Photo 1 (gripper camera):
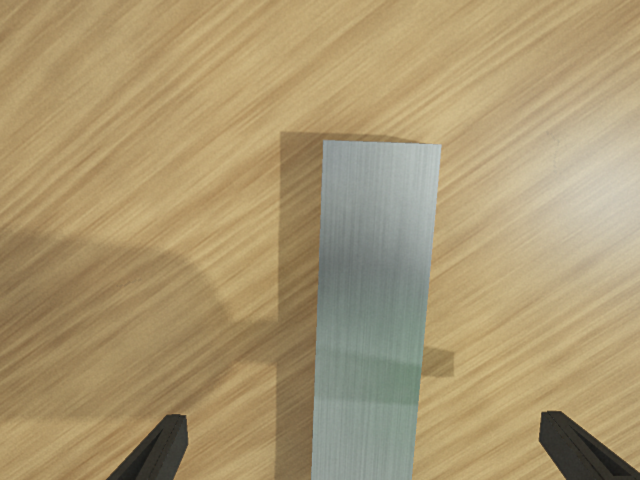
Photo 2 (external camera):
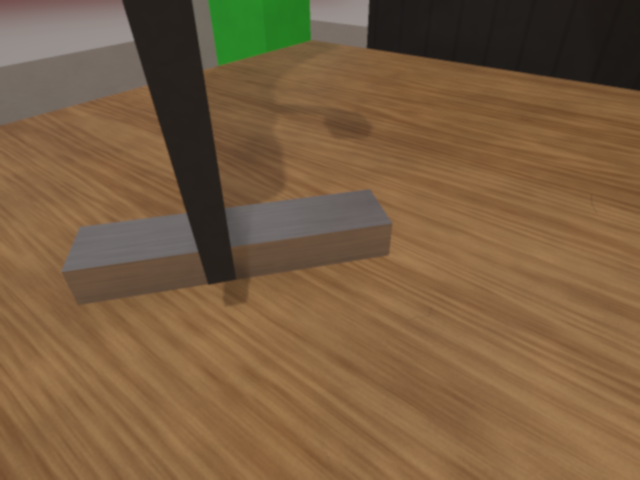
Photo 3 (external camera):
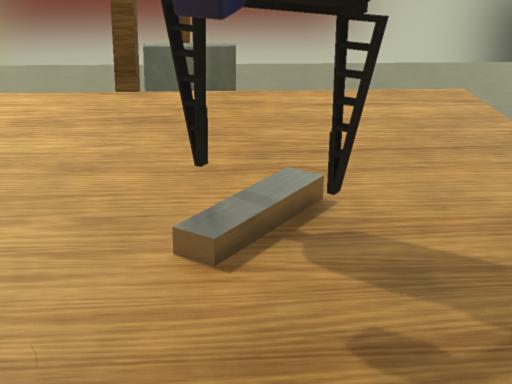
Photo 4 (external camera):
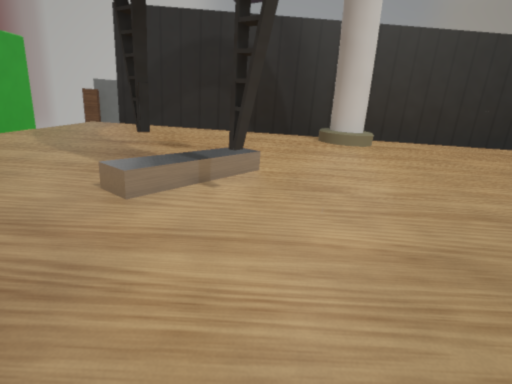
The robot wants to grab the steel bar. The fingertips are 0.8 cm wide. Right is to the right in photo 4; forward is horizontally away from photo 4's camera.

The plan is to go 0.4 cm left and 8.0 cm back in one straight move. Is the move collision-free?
Yes
